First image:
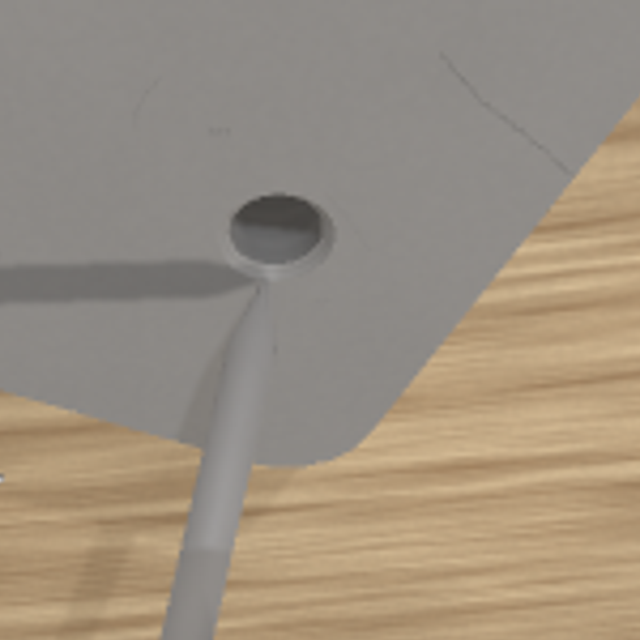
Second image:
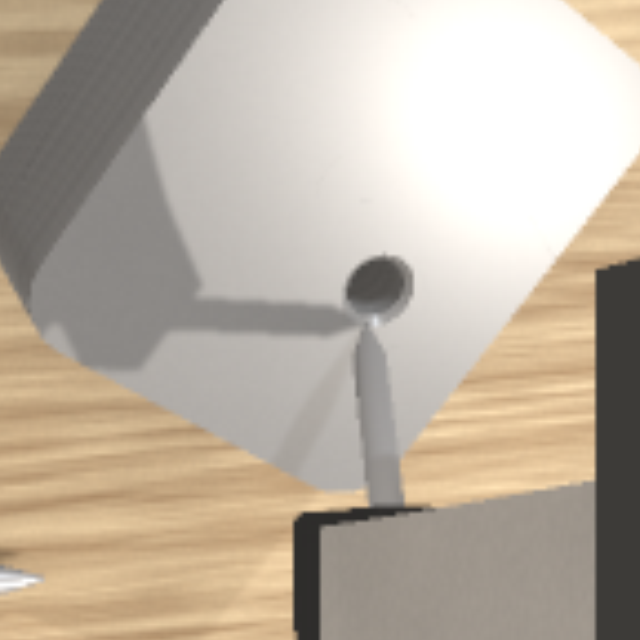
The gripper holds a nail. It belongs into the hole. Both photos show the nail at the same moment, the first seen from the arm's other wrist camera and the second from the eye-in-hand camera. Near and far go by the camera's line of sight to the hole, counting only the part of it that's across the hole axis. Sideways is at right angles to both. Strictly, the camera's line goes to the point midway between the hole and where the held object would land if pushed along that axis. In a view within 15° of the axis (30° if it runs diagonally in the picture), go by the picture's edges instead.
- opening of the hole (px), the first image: [276, 238]
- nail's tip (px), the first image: [267, 280]
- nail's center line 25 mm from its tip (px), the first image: [191, 619]
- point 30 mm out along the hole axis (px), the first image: [297, 599]
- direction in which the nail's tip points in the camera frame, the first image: [0.21, -0.94, 0.26]
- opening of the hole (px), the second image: [378, 290]
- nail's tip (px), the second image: [365, 324]
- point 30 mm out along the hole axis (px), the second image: [505, 435]
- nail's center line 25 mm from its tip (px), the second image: [386, 500]
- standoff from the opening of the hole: 0 mm
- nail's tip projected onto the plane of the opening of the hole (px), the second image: [364, 323]
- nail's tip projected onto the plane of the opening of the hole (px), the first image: [266, 278]

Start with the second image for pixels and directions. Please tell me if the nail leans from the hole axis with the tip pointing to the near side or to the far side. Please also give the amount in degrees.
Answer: near side, 0.4°

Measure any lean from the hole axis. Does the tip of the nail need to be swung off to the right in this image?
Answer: No.

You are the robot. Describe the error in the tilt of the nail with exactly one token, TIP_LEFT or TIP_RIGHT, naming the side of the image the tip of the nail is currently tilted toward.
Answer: TIP_RIGHT

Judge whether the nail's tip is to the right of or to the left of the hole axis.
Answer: left

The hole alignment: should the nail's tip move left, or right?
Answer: right

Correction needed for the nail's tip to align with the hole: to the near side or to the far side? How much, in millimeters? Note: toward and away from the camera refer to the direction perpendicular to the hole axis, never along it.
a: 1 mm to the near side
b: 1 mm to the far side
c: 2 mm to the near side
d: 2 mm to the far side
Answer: c

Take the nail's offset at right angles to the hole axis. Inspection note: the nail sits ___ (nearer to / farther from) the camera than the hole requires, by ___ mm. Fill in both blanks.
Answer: Farther from, 2 mm
